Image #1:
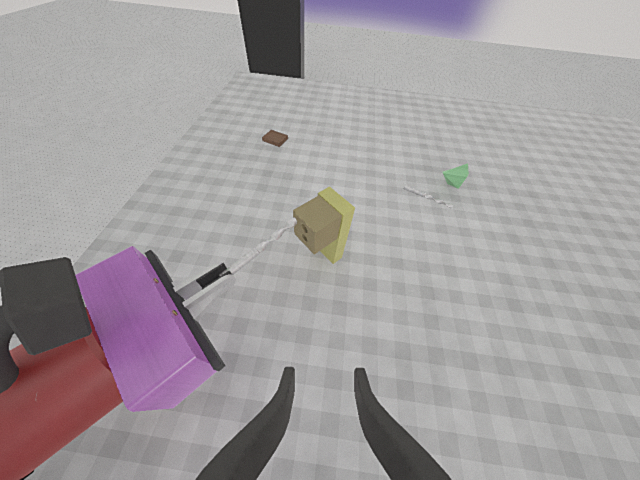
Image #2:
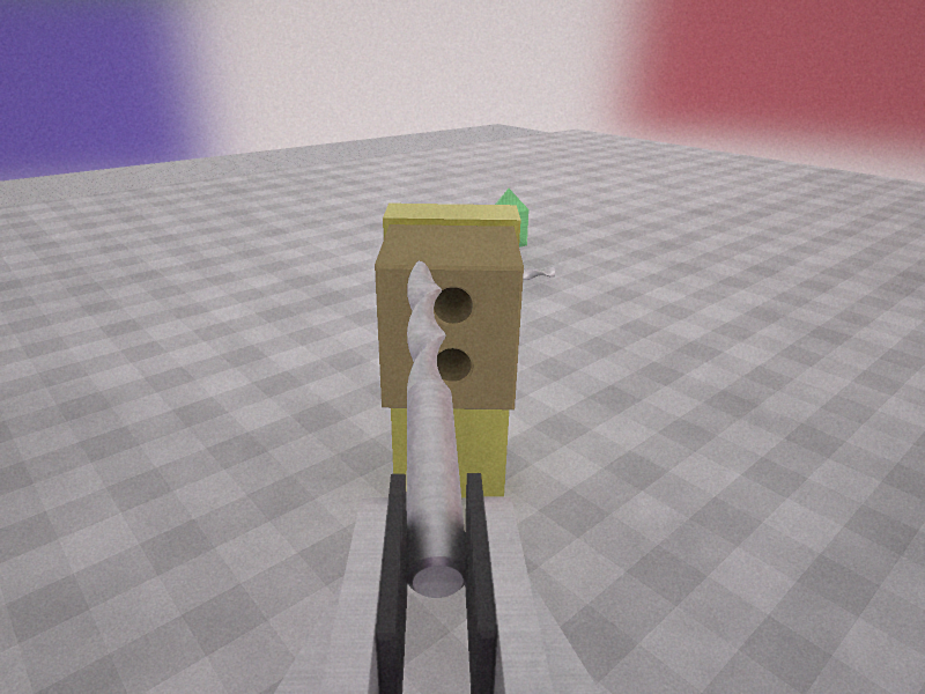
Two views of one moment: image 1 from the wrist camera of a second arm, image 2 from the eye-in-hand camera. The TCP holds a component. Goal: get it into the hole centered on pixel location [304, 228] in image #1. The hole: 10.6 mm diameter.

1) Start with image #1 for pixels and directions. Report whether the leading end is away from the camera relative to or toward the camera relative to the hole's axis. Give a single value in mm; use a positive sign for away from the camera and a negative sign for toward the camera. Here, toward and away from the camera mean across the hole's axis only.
-5

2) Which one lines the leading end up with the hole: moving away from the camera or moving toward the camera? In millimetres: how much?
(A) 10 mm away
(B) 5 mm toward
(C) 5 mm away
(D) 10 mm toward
C

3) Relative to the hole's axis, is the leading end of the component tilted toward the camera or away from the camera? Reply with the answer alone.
Toward

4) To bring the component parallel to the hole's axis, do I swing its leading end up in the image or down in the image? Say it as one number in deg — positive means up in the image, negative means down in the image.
-6.6

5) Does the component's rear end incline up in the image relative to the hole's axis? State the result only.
No

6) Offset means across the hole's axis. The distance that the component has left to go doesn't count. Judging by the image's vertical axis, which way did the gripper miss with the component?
Up

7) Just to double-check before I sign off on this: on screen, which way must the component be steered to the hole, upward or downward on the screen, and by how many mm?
Downward, 12 mm

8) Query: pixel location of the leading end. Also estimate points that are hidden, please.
x=295, y=220

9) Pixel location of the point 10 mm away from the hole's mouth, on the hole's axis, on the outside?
x=296, y=233

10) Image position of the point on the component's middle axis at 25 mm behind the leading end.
x=277, y=234

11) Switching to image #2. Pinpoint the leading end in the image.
x=423, y=275

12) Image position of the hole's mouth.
x=453, y=306

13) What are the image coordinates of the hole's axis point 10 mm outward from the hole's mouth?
x=452, y=322

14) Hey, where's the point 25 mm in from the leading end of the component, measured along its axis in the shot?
x=426, y=325

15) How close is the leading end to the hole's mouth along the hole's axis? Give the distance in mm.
6 mm

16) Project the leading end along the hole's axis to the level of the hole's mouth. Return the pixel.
x=425, y=267

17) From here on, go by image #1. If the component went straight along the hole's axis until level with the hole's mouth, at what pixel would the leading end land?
x=299, y=217

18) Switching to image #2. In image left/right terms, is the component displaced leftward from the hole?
Yes

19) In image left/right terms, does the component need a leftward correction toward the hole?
No
